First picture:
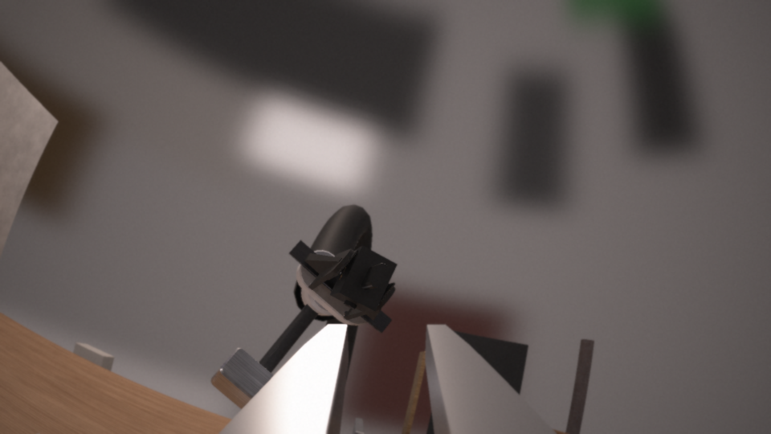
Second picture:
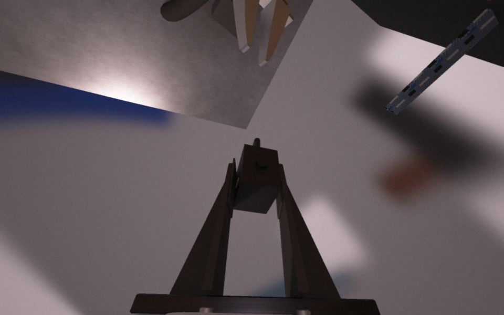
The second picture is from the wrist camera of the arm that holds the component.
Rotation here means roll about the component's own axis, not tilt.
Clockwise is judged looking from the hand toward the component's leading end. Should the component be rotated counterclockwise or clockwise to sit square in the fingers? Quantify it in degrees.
13.5 degrees counterclockwise

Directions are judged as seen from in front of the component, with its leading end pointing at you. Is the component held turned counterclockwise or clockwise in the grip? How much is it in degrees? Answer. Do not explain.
13.5 degrees counterclockwise

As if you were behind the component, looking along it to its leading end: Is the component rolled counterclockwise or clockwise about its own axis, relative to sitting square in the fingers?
clockwise

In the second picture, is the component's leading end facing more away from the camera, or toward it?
away
